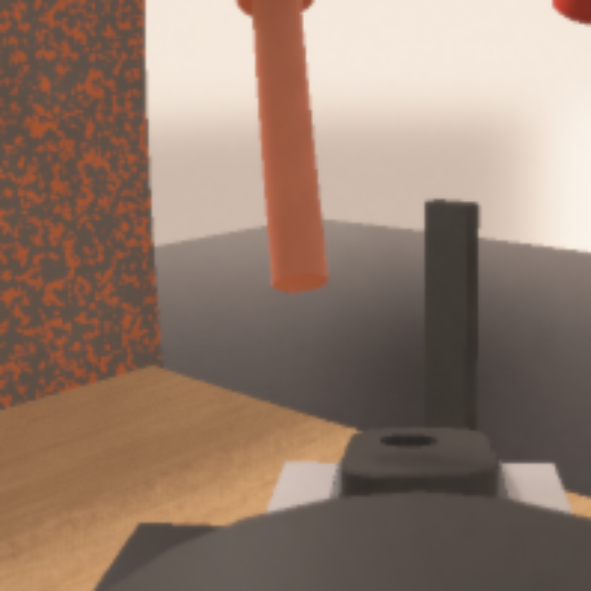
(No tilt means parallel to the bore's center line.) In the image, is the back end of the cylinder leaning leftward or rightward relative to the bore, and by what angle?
Leftward, 6°
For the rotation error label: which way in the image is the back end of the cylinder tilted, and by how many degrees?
Left, 6°
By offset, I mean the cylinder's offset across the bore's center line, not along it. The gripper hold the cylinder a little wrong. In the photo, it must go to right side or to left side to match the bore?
Right side
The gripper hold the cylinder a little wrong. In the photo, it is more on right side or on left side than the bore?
Left side
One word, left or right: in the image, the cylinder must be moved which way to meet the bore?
right
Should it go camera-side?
Yes.
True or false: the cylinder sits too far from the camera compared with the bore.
True
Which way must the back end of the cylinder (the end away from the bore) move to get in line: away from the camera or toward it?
Toward it
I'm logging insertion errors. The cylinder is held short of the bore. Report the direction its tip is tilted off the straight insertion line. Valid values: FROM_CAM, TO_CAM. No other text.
TO_CAM
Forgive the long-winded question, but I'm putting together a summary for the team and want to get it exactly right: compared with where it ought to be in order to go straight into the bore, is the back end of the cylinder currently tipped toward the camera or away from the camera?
Away
